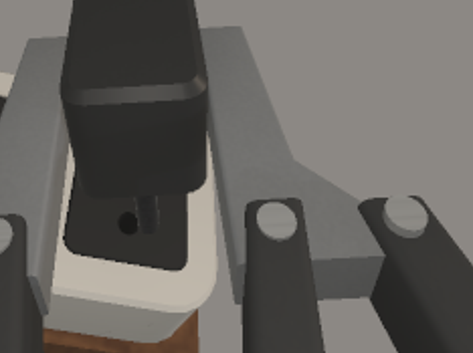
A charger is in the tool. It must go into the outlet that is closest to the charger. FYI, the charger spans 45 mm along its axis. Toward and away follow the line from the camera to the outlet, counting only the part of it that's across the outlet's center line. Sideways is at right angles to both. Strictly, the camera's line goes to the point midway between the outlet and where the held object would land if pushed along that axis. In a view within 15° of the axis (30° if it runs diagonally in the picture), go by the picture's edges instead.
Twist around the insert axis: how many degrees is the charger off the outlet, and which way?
4°, counterclockwise
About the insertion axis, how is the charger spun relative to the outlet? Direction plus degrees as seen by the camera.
CCW 4°
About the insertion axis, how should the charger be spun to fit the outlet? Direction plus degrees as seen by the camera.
CW 4°
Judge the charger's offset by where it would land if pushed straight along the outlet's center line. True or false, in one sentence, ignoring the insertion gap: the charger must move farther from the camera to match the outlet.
True, it must move farther from the camera.
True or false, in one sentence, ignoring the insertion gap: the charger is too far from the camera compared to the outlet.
False, it is not too far from the camera.
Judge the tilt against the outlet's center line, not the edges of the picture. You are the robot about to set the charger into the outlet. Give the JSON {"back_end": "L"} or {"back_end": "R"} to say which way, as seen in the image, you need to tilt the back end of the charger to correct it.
{"back_end": "R"}
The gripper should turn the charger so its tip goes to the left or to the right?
So the tip goes to the left.
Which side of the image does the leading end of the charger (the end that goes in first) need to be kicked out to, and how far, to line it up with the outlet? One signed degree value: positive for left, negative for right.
20°
